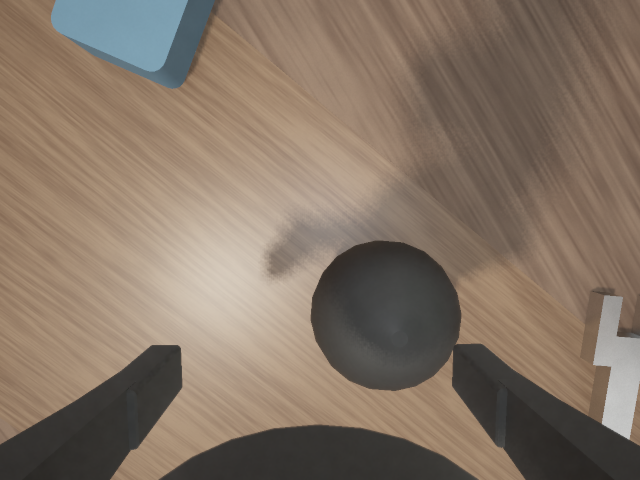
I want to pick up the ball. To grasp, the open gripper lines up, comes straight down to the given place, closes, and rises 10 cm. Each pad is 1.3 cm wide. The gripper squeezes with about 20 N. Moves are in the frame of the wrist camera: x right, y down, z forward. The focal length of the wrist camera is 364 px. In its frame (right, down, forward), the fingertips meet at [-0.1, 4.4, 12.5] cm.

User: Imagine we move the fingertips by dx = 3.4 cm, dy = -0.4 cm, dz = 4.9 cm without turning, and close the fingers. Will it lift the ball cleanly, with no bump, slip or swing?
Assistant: Yes

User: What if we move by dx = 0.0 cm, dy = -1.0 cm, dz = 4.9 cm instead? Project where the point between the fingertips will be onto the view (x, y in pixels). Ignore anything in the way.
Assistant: [318, 309]

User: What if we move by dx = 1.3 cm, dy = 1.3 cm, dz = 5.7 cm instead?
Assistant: [343, 353]

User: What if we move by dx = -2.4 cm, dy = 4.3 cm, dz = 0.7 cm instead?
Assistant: [252, 479]

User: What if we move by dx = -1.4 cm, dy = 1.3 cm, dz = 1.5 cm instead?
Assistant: [281, 387]
